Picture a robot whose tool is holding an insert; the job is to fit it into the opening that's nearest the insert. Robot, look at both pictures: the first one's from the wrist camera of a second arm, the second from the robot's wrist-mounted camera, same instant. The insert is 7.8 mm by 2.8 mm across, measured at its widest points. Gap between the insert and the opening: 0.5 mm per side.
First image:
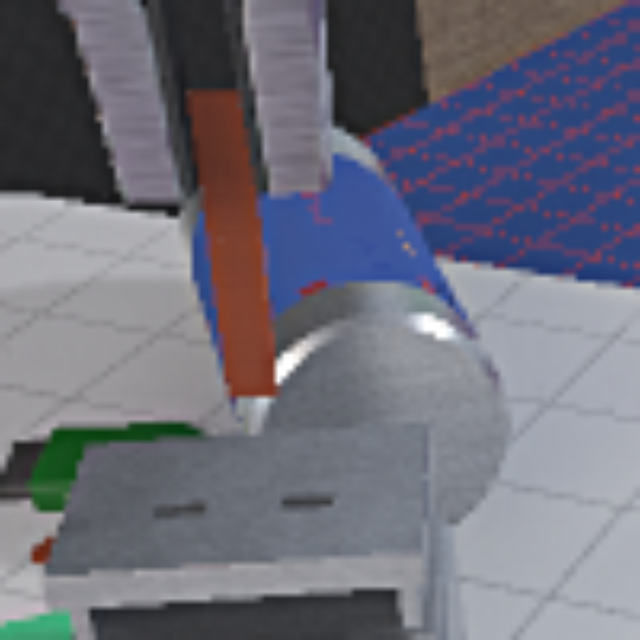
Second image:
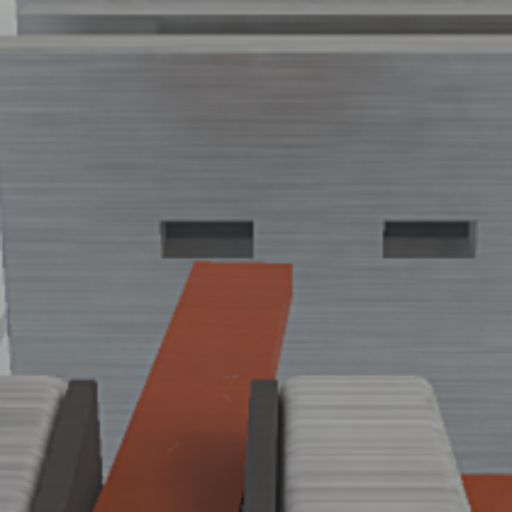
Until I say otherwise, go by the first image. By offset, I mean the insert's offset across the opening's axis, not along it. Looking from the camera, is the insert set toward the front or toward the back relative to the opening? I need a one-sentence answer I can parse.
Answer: It is set toward the front.

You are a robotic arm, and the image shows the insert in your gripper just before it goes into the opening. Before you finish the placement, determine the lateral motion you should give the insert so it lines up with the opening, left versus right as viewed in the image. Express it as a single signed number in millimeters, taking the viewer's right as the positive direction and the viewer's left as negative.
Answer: +5.1 mm

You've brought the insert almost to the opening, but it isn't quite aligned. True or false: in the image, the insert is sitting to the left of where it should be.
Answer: True

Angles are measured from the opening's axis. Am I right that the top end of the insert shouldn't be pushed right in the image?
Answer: Yes

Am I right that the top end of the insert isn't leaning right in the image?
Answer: No

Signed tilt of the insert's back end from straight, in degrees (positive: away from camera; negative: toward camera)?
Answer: -2°

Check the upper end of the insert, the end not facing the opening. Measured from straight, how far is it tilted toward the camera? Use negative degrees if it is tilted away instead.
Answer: 2°
